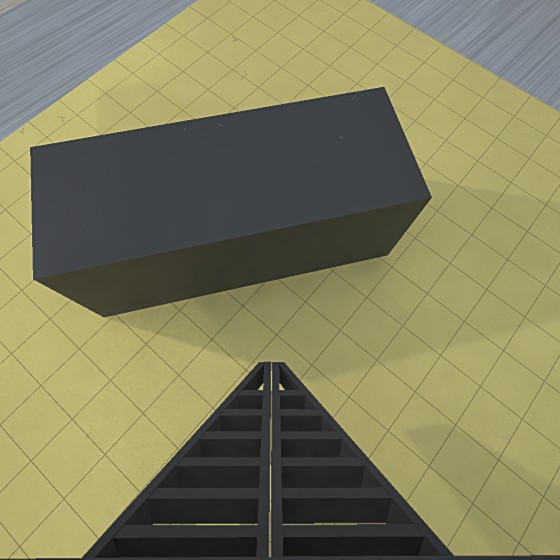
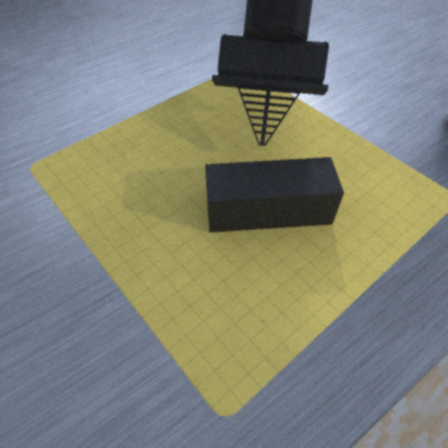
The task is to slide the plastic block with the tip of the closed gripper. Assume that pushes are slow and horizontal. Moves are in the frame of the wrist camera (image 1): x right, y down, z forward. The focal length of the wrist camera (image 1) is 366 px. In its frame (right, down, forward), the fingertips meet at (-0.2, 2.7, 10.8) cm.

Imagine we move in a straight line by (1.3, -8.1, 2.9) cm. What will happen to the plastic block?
It slides, and turns counterclockwise by about 35° (seen from above).
